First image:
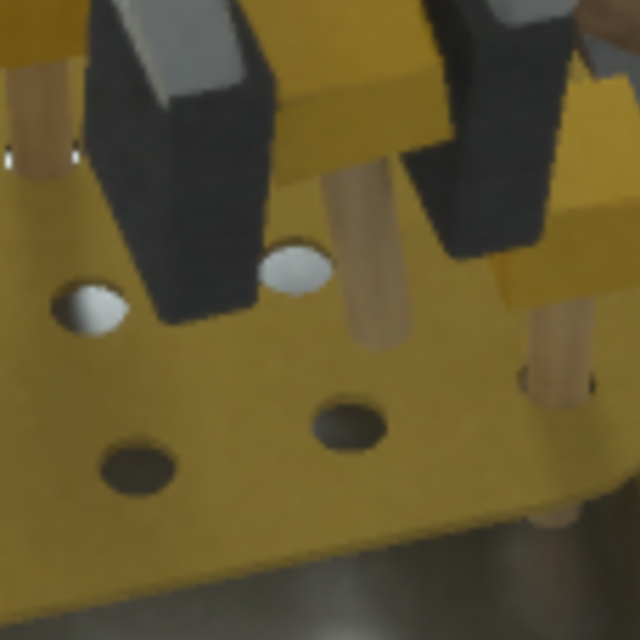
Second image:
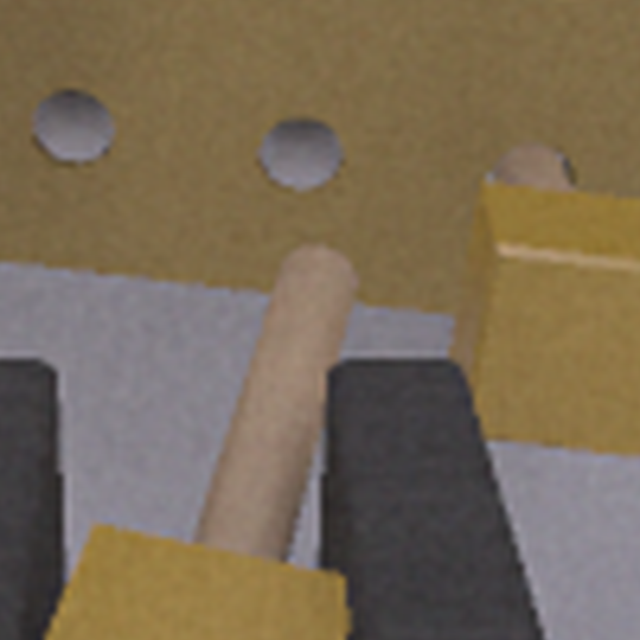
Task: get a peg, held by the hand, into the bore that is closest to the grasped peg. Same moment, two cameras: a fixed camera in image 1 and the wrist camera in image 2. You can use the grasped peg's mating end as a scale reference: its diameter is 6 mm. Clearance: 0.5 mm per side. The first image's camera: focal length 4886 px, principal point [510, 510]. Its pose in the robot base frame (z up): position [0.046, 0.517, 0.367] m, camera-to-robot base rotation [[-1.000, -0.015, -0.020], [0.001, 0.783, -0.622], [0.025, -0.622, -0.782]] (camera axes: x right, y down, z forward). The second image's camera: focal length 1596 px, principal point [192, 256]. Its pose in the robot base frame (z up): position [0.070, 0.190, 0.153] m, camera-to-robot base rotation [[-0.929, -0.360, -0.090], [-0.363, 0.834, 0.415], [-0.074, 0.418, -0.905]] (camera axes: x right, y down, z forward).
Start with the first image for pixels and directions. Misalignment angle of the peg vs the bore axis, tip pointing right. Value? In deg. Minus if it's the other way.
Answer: 5
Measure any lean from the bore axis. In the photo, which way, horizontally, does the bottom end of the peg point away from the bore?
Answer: Right
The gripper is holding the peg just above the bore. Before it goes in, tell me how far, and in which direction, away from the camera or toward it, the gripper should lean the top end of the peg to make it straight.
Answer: 11 degrees, away from the camera
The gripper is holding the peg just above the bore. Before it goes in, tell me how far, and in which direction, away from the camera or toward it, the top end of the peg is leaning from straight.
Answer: 11 degrees, toward the camera
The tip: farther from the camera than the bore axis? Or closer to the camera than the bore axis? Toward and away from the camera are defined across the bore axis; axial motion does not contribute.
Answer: Closer
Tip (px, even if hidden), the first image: [380, 325]
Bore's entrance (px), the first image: [349, 422]
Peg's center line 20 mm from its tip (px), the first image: [360, 207]
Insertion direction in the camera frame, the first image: [-0.03, 0.62, 0.78]
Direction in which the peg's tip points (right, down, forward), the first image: [0.06, 0.46, 0.89]
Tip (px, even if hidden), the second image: [319, 273]
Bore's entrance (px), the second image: [300, 156]
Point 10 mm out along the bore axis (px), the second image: [299, 201]
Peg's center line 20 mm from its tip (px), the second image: [272, 438]
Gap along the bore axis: 0.016 m
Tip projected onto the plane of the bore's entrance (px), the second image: [320, 191]
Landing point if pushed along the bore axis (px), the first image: [379, 443]
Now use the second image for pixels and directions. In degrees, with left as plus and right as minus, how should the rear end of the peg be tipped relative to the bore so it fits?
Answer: -9°
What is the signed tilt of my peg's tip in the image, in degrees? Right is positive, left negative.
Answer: 9°
